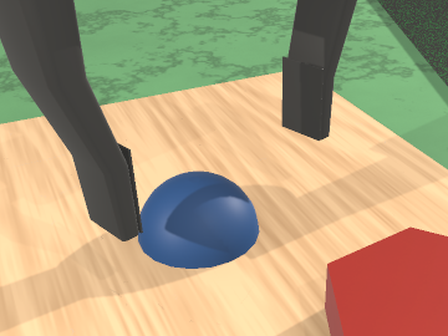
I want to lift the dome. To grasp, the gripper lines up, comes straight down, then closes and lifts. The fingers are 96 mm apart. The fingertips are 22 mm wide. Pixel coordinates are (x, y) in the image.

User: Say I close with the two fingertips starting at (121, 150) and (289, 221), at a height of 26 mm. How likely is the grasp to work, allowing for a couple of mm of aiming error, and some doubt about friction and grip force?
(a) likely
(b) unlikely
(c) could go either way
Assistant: b
